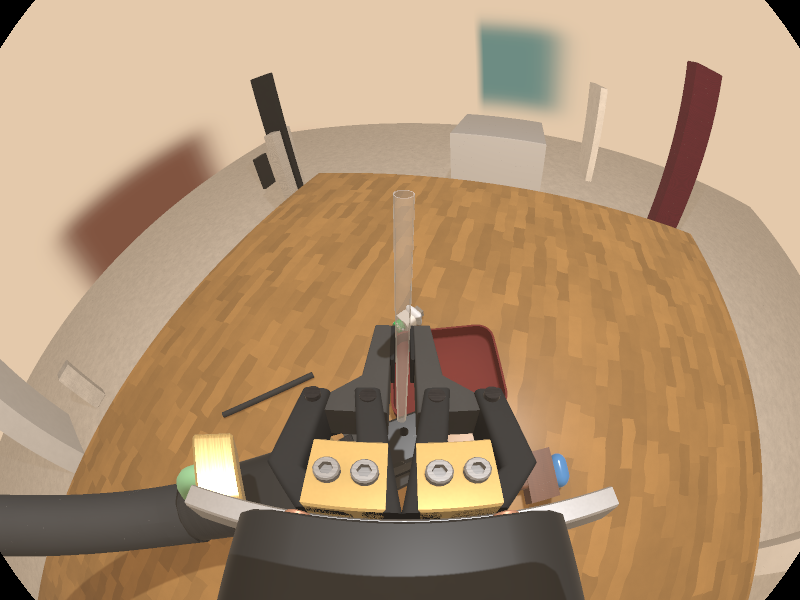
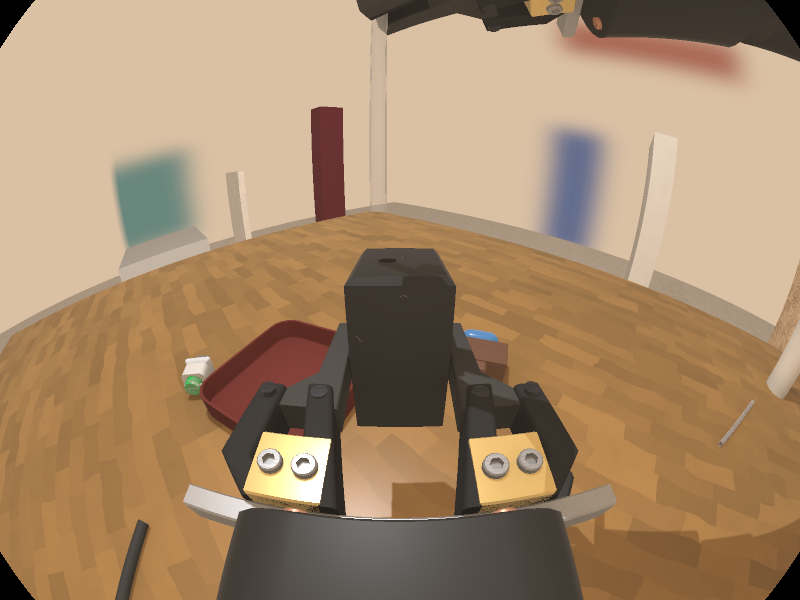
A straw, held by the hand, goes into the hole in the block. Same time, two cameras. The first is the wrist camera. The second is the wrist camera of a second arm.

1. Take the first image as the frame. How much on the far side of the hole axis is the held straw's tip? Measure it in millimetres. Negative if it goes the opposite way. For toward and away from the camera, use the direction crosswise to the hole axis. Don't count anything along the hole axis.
2
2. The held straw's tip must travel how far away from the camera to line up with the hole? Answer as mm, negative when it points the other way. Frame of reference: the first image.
-2
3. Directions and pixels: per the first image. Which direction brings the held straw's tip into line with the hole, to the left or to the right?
Right
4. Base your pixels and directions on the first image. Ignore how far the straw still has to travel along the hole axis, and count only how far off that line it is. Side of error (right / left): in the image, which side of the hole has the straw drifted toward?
Left
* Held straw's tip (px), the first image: (401, 418)
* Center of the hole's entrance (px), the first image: (403, 431)
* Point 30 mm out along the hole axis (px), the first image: (404, 412)
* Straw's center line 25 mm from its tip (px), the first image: (401, 399)
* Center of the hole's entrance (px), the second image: (387, 260)
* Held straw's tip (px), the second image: (378, 211)
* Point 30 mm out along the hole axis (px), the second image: (386, 168)
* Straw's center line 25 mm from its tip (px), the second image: (378, 133)
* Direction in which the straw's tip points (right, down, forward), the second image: [0.00, 0.93, 0.36]
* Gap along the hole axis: 16 mm
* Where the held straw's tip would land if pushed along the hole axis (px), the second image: (379, 260)
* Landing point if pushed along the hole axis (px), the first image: (401, 428)
